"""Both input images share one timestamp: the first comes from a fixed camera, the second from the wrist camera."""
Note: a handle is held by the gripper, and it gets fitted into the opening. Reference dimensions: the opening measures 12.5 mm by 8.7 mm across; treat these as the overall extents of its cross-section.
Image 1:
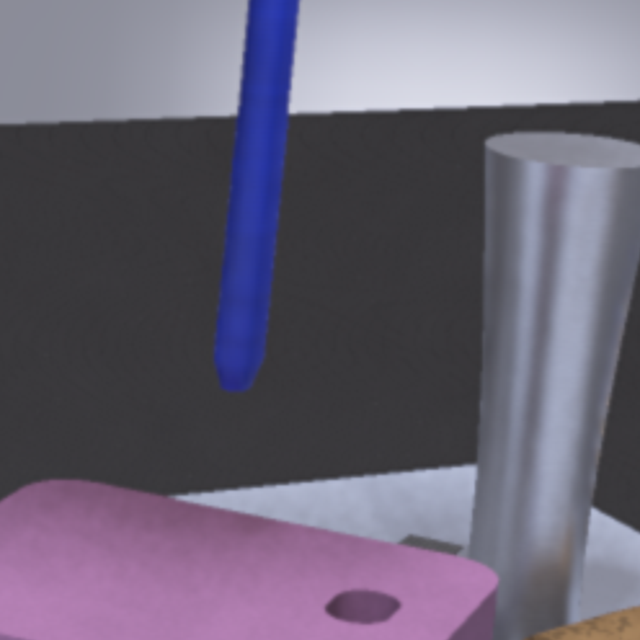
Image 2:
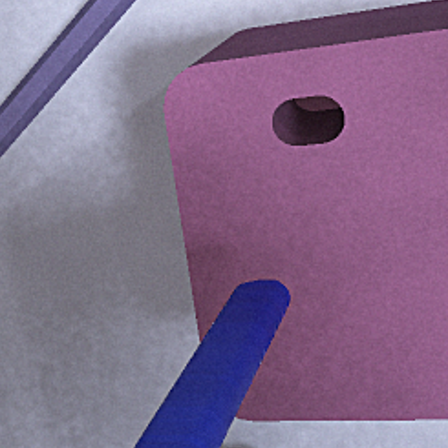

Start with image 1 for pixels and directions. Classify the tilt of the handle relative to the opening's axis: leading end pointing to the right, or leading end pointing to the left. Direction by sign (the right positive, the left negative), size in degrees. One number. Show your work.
Leading end at [236, 387]
50 mm back along its center line: [273, 8]
If it were straight, that would be at [265, 10]
The difference has a component of 7.5 px to the right
At about 7.86 px/mm, that's 7.5 / 7.86 = 1.0 mm
Its rear end leans asin(1.0 / 50) = 1° that way, so its leading end points to the left
Final answer: -1

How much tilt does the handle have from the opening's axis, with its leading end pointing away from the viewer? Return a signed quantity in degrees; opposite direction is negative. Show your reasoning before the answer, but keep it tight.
If it were straight, the handle would be seen about 74° from end-on
It's seen about 77° from end-on
Its rear end leans 77 - 74 = 3° away from the viewer, so its leading end points toward the viewer
Final answer: -3

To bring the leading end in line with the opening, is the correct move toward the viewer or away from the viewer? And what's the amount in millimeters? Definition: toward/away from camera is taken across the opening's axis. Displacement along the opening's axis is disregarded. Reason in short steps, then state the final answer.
Leading end at [236, 387], opening at [363, 606]
Gap along the axis ≈ 24.1 mm
Pushed straight in, it lands at [222, 555]
Its miss has a component of 37.6 px away from the viewer
Scale that way ≈ 2.66 px/mm
Offset = 37.6 / 2.66 = 14.1 mm
Final answer: 14.1 mm toward

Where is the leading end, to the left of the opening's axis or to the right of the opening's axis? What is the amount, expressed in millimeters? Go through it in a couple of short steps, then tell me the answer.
Leading end at [236, 387], opening at [363, 606]
Gap along the axis ≈ 24.1 mm
Pushed straight in, it lands at [222, 555]
Its miss has a component of 143.8 px to the left
Scale that way ≈ 7.57 px/mm
Offset = 143.8 / 7.57 = 19.0 mm
Final answer: 19.0 mm left
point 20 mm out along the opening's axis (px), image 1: [377, 460]
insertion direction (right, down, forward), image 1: [-0.04, 0.95, 0.31]
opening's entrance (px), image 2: [307, 121]
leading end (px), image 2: [266, 288]
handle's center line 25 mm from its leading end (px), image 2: [232, 349]
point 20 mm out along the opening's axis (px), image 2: [296, 144]
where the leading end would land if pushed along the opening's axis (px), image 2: [282, 244]
